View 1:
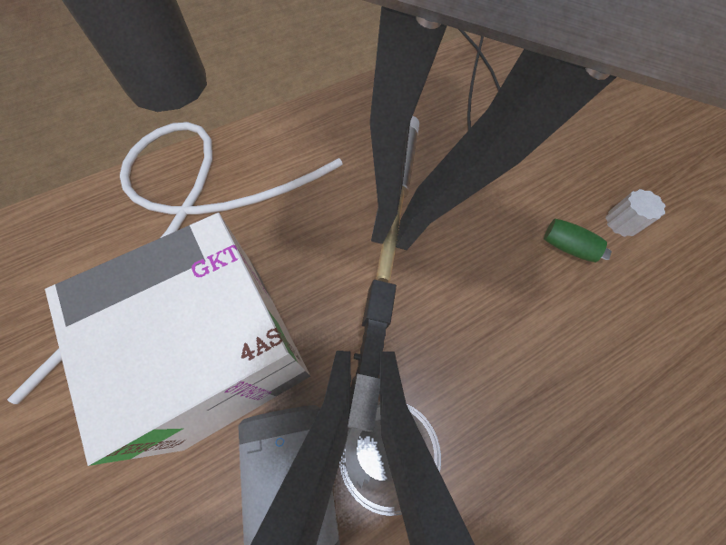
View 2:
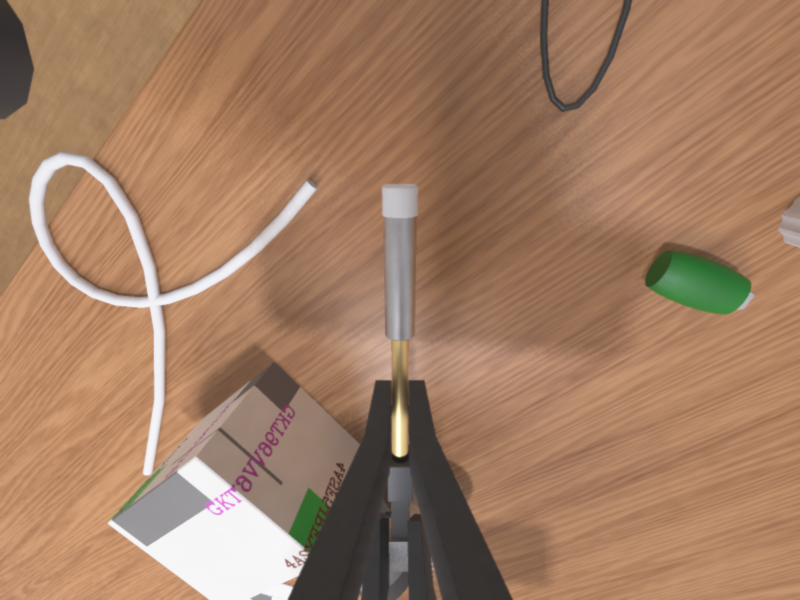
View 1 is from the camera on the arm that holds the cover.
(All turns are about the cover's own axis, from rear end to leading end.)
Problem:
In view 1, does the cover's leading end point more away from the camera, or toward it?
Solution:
away
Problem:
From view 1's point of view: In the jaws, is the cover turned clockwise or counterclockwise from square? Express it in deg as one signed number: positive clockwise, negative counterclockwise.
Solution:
+10.0
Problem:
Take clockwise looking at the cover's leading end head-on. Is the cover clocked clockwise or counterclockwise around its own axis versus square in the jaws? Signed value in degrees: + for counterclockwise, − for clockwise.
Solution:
+10.0
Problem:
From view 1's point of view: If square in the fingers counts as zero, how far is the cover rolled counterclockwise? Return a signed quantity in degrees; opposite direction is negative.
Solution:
-10.0
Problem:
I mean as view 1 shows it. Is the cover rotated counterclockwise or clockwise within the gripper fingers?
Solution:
clockwise
